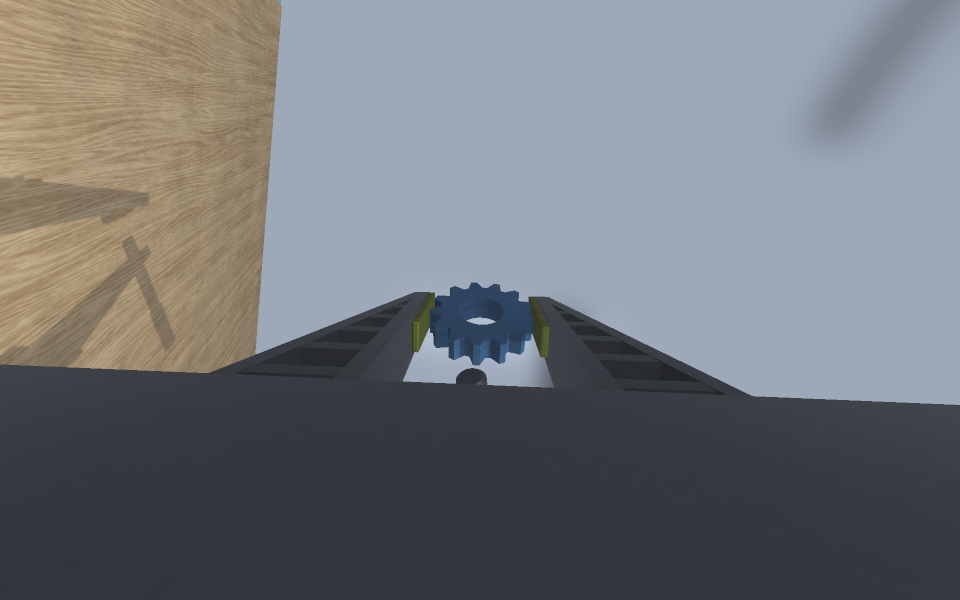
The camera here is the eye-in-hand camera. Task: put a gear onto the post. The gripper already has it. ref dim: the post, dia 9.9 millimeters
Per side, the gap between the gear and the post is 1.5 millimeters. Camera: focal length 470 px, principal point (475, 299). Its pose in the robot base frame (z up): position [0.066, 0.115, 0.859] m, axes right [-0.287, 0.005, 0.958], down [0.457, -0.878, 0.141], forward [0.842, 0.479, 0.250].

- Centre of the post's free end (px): (470, 376)
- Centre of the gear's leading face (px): (480, 330)
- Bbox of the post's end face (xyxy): [459, 368, 482, 384]
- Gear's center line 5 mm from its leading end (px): (481, 317)
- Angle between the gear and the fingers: 67°
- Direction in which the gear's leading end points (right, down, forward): [-0.02, 0.82, 0.57]
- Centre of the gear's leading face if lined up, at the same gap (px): (464, 336)

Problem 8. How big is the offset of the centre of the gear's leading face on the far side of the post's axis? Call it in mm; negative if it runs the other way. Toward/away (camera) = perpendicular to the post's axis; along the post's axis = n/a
1

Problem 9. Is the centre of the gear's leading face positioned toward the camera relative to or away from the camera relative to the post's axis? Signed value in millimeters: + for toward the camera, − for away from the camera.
-1

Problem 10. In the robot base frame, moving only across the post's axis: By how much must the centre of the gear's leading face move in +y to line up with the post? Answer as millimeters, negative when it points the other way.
-2

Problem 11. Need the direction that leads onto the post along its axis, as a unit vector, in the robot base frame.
[0.82, -0.45, 0.36]

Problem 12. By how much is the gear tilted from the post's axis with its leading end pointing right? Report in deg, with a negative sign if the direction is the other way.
-7

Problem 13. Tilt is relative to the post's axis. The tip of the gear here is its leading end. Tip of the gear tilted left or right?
Left

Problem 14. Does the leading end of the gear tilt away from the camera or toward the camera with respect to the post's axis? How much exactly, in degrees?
Away, 1°

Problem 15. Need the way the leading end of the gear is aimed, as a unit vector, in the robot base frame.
[0.86, -0.44, 0.24]
